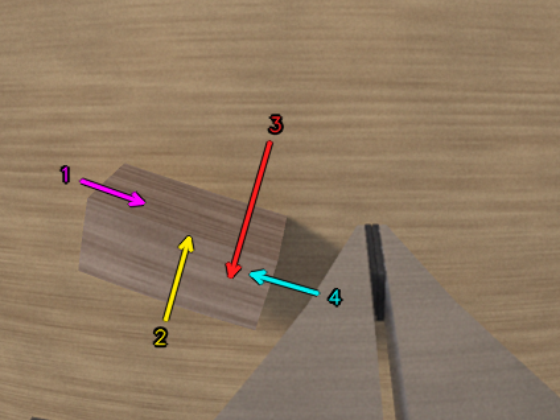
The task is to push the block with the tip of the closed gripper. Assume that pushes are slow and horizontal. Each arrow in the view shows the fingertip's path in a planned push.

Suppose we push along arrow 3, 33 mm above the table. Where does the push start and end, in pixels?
From (269, 142) to (230, 275)

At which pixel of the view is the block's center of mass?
(184, 243)

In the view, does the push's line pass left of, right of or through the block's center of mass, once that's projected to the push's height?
Right of it

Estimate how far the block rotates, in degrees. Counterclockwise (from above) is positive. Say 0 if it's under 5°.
-34
